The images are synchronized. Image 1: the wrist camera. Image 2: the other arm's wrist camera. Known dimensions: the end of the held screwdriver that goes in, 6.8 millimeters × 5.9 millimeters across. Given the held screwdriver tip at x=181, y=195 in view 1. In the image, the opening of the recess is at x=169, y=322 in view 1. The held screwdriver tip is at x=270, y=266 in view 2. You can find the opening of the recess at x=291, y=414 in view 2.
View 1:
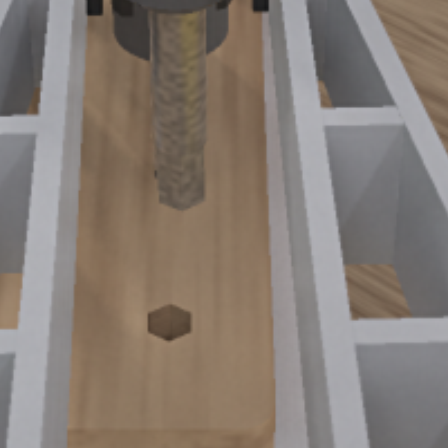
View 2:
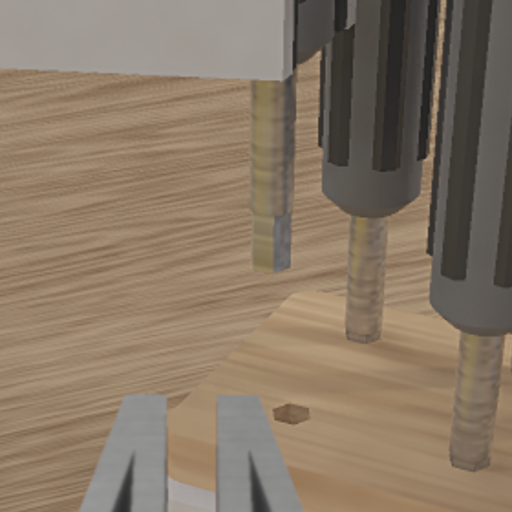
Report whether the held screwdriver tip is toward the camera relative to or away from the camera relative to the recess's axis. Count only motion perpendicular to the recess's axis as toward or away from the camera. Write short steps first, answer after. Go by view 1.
View 1: leading end at x=181, y=195, recess at x=169, y=322
View 2: leading end at x=270, y=266, recess at x=291, y=414
Let g be the gap along the axis, d the offset away from view 1's camera, and s the offset to the right in view 1
s ≈ 2.1 mm
In view 1 it looks 16.0 mm out along the axis: 0.67 g + 0.74 d = 16.0
In view 2 it looks 23.2 mm out along the axis: 0.85 g - 0.2 d - 0.49 s = 23.2
Solving: g = 27.7 mm, d = -3.5 mm
Answer: Toward
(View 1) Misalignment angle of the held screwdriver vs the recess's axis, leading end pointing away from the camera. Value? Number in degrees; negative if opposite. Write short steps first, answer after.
If it were straight, the held screwdriver would be seen about 46° from end-on
It's seen about 46° from end-on
Its top leans 46 - 46 = 0°
Answer: 0
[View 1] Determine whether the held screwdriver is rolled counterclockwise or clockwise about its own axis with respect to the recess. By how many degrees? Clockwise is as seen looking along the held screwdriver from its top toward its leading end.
2° counterclockwise
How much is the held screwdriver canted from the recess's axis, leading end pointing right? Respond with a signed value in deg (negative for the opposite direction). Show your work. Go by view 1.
Leading end at x=181, y=195
30 mm back along its center line: x=177, y=11
If it were straight, that would be at x=177, y=11
The difference has a component of 0.0 px left
At about 8.36 px/mm, that's 0.0 / 8.36 = 0.0 mm
Its top leans asin(0.0 / 30) = 0° that way
Answer: 0
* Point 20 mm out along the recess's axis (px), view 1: x=166, y=219
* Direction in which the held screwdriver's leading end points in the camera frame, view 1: [0.01, 0.83, 0.56]
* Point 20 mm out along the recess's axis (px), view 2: x=294, y=307
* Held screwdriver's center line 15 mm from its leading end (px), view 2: x=271, y=176
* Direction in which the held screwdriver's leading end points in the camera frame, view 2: [0.01, 0.81, 0.58]
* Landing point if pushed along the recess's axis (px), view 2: x=268, y=415
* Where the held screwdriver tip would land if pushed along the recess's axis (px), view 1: x=184, y=340
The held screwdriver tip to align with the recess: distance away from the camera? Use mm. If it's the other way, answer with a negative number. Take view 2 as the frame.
0.7
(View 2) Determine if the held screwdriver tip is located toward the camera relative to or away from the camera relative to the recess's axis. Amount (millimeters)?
0.7 mm toward
